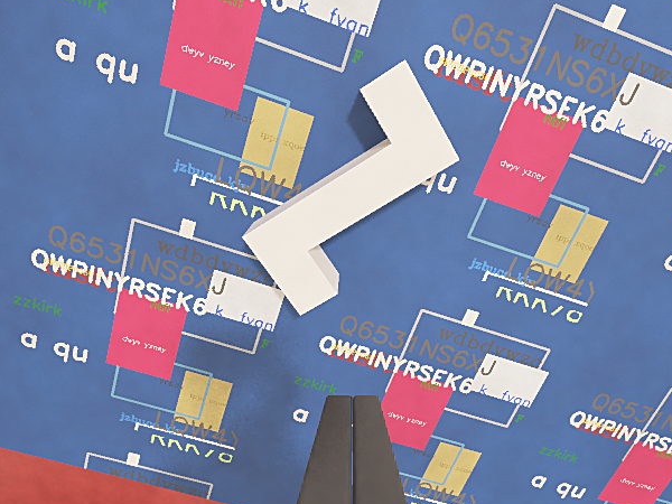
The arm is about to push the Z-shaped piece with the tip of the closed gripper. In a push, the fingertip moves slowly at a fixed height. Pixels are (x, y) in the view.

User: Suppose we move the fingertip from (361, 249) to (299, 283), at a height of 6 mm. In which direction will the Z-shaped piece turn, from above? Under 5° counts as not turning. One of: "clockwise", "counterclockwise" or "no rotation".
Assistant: clockwise

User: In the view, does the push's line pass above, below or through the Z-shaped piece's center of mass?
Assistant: Below it

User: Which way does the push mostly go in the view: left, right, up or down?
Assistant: left
